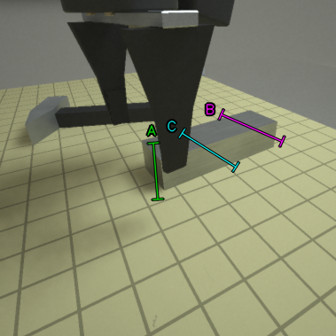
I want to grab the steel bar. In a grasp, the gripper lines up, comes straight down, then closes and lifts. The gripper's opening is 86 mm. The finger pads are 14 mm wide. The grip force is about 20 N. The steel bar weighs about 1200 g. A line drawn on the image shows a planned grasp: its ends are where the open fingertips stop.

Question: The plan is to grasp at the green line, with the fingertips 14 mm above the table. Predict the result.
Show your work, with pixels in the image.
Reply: Open fingertips: (153, 143) and (157, 199)
Way in: clear.
The fingers overlap it by 16 mm from their tips.
They meet a corner or a slope.
That's too steep for friction to hold.
Answer: It slips out of the fingers as they lift.
